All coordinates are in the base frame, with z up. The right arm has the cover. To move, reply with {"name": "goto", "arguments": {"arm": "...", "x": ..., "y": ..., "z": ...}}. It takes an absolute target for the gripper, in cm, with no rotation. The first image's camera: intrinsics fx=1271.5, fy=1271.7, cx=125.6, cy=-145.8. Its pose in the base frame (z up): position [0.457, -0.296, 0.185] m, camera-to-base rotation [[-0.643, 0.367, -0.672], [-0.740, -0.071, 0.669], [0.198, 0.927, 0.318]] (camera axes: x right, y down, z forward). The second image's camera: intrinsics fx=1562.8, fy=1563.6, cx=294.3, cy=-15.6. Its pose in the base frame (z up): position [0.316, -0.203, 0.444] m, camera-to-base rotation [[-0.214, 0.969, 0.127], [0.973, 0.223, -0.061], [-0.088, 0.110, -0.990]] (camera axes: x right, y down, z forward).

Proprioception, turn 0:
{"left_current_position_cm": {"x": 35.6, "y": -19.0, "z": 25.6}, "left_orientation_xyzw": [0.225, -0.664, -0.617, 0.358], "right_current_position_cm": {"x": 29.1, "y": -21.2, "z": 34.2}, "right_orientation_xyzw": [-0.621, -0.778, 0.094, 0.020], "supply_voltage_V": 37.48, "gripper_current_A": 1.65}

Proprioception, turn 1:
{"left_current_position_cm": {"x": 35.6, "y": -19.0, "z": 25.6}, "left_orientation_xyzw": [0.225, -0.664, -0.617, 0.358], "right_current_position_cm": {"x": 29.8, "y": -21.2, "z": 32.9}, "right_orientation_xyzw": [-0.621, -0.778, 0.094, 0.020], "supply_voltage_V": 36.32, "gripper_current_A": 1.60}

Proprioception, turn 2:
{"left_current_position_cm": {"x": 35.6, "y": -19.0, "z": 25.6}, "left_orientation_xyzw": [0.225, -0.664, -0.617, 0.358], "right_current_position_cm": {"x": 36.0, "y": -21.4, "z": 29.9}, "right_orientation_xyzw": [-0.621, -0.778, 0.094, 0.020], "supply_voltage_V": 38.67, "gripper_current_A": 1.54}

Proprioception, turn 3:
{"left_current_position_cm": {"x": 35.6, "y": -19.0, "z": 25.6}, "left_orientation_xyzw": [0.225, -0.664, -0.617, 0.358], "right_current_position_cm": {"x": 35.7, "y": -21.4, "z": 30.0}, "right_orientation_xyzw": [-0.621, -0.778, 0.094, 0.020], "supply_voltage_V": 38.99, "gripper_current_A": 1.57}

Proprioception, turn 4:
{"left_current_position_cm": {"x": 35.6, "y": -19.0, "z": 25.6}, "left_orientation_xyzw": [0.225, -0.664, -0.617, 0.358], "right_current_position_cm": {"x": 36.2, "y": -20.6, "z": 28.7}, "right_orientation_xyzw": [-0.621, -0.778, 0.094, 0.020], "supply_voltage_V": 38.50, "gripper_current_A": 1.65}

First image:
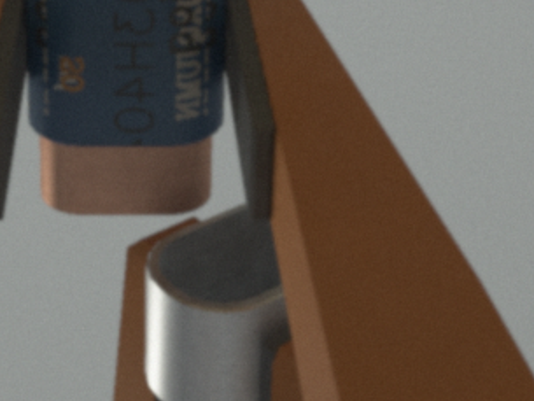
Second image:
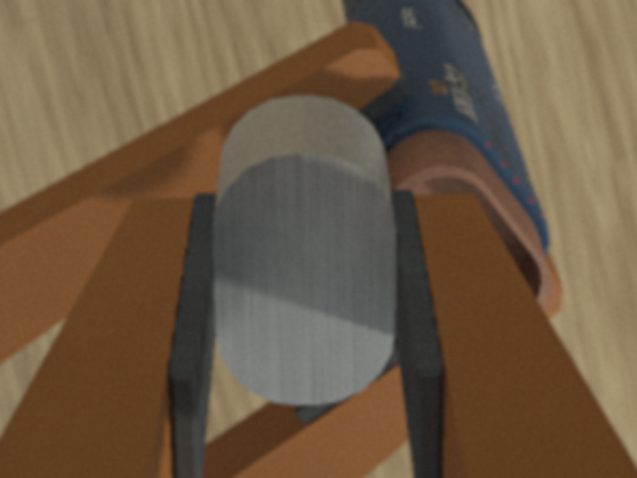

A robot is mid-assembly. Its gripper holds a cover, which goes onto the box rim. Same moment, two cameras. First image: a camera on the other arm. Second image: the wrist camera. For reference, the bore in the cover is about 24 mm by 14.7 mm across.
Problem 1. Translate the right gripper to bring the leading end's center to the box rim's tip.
{"name": "goto", "arguments": {"arm": "right", "x": 36.3, "y": -18.8, "z": 28.2}}
